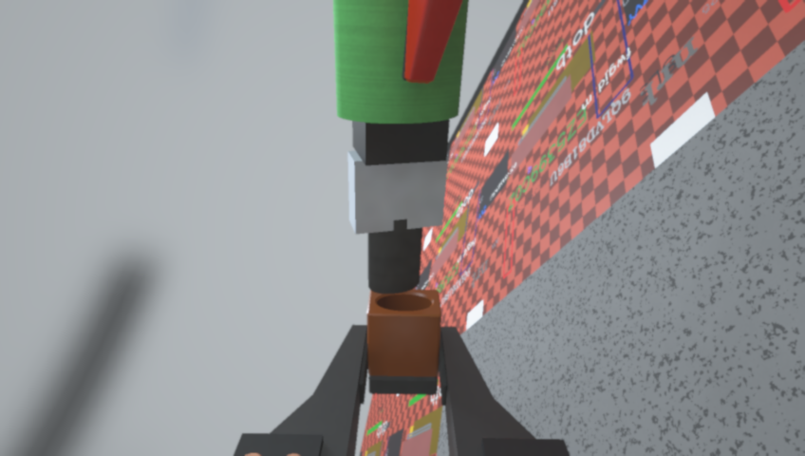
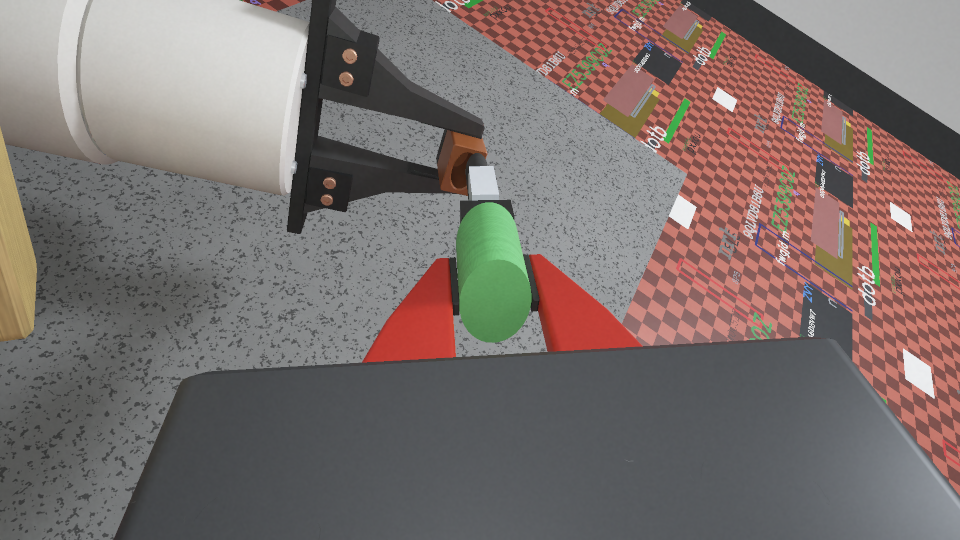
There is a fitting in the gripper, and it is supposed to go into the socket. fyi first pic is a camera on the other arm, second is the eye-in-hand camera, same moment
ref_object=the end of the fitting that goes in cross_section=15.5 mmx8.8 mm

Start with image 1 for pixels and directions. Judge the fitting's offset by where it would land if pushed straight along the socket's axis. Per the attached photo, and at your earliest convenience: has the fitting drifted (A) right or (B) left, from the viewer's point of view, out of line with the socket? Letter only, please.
B
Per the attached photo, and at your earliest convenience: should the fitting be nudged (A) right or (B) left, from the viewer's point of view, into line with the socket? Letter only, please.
A
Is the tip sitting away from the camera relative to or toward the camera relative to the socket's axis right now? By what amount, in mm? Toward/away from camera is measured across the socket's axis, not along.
4 mm away
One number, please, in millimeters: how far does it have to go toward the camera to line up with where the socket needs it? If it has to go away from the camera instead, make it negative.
+4 mm
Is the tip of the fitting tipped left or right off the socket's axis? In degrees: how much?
1° left
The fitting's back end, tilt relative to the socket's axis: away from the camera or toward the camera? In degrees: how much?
3° toward
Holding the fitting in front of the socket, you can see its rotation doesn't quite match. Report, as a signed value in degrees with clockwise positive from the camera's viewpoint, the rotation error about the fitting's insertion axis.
-17 degrees
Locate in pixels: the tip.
[394, 285]
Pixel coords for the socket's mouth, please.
[404, 301]
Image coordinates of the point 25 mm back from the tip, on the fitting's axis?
[396, 207]
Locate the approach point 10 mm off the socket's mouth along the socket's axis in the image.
[404, 270]
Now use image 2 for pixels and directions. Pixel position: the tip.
[476, 170]
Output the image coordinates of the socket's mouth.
[463, 171]
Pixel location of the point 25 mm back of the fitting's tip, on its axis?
[481, 203]
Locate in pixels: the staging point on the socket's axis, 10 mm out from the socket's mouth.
[466, 183]
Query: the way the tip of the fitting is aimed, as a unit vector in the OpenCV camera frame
[-0.07, -0.62, 0.78]
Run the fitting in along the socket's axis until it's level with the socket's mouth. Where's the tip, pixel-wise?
[475, 167]
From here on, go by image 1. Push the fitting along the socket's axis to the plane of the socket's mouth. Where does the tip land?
[394, 293]
